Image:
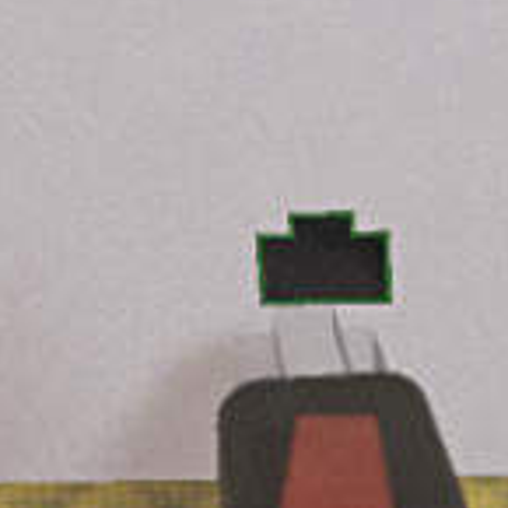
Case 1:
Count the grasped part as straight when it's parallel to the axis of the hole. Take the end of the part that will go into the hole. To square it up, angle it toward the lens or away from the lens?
Toward the lens
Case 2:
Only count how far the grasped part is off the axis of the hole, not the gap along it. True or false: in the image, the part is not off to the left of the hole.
False
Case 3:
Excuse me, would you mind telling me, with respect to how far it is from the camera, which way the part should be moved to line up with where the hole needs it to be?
Farther from the camera
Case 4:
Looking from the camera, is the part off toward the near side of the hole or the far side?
Near side
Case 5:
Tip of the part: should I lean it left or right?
Right.
